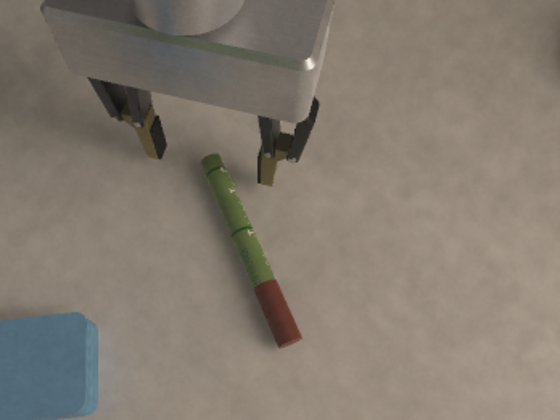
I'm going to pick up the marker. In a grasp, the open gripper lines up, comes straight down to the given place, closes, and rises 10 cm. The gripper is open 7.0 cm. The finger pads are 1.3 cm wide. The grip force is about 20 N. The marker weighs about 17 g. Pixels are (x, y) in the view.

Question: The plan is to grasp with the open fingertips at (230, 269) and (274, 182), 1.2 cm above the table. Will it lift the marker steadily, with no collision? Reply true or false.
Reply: false
